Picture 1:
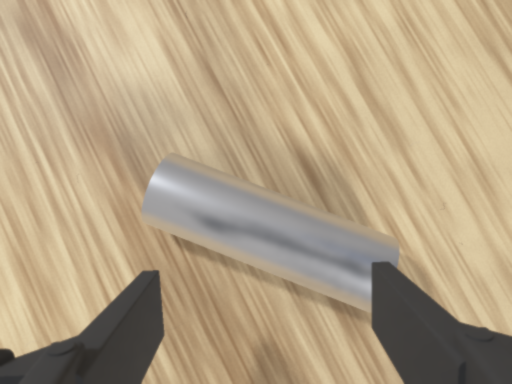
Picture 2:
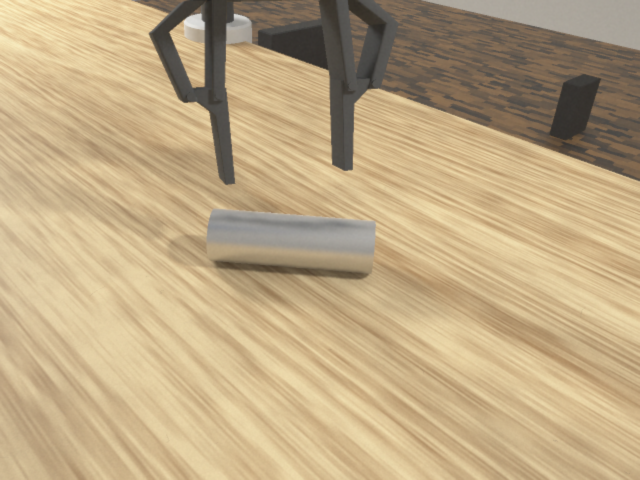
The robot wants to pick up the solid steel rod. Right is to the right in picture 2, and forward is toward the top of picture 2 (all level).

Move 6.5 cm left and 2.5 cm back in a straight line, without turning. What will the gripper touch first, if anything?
Nothing
